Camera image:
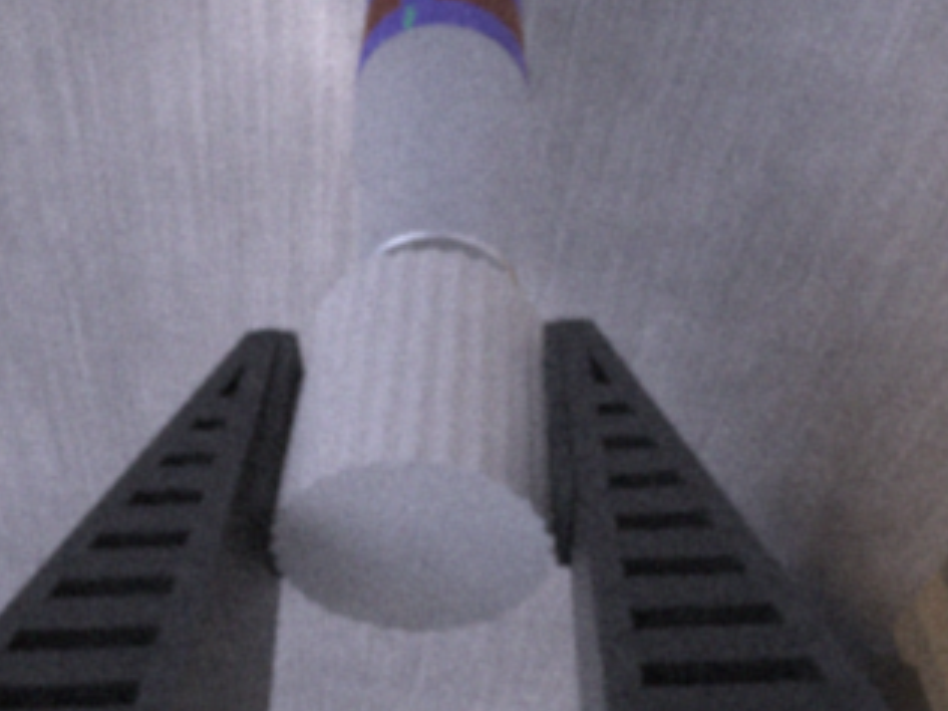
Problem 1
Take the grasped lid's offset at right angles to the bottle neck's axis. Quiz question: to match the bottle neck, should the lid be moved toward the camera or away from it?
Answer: Away from it

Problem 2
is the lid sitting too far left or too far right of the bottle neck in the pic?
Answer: too far left

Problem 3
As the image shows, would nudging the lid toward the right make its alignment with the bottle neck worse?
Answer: No

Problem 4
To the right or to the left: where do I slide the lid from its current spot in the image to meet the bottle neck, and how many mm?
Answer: To the right, 1 mm

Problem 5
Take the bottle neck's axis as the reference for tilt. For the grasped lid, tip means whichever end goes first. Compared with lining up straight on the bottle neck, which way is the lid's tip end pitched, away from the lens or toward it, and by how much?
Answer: Away from the lens, 3°

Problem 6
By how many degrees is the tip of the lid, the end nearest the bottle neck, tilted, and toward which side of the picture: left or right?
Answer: 2° to the right

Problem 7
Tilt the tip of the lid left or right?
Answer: Left

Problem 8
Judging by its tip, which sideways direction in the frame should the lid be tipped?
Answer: Left
